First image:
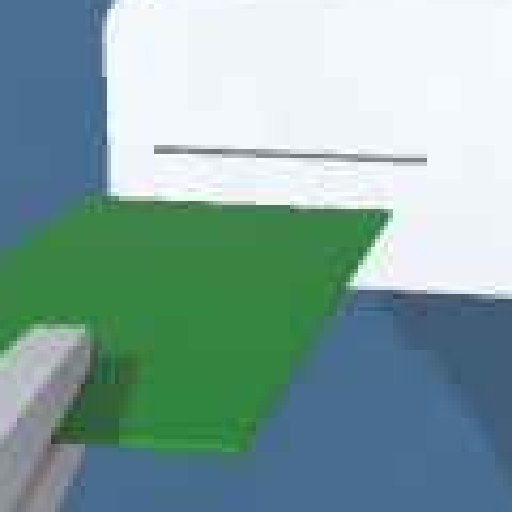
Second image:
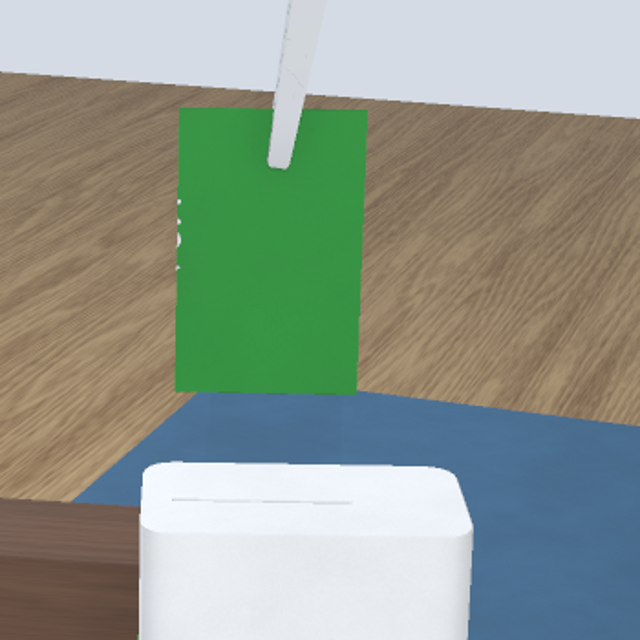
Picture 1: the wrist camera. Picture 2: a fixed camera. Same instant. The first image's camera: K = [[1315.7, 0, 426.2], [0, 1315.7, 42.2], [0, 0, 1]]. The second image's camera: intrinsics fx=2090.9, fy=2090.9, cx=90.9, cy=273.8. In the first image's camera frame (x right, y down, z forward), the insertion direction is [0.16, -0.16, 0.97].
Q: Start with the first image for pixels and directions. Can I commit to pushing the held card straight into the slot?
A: Yes. It's lined up and straight, so slide it straight in.
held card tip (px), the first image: (234, 205)
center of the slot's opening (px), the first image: (287, 155)
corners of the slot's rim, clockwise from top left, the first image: (158, 147), (420, 158), (420, 164), (159, 153)
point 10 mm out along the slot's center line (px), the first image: (273, 168)
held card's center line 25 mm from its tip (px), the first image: (184, 251)
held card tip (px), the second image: (265, 393)
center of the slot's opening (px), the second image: (262, 501)
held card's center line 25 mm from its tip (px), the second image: (267, 312)
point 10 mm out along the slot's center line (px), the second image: (263, 470)
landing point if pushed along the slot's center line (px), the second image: (262, 501)
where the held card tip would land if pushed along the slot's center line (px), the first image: (287, 155)
